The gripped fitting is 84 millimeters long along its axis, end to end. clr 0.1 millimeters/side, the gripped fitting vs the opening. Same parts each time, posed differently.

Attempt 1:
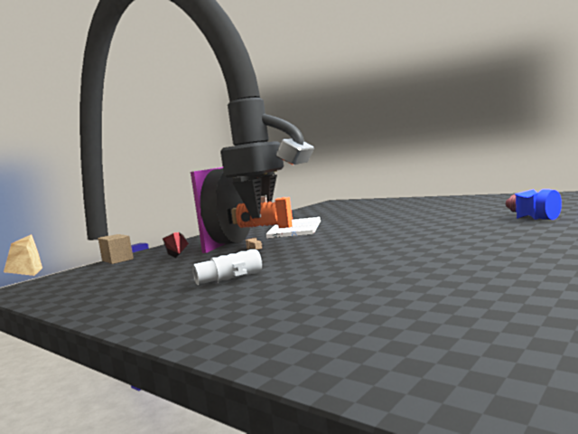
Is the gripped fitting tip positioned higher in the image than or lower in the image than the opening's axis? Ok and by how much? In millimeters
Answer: 0.0 mm
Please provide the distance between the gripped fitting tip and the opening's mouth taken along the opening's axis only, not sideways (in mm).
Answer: 6.4

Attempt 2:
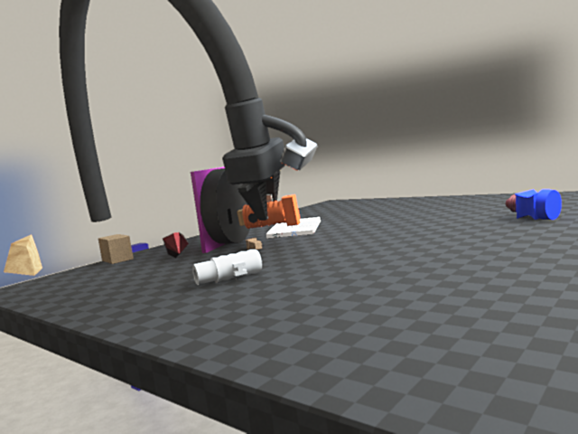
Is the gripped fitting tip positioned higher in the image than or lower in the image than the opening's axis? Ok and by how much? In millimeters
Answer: 3.0 mm lower
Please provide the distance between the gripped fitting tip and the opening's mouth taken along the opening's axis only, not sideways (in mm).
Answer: 15.0

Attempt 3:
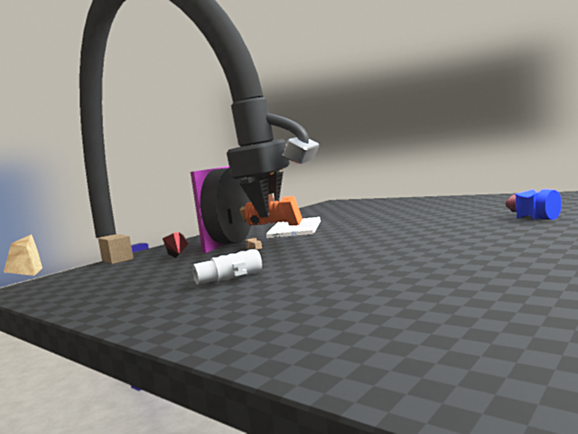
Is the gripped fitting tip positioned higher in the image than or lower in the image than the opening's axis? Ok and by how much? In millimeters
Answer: 1.5 mm higher
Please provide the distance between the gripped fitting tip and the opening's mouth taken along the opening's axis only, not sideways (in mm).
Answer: 13.8
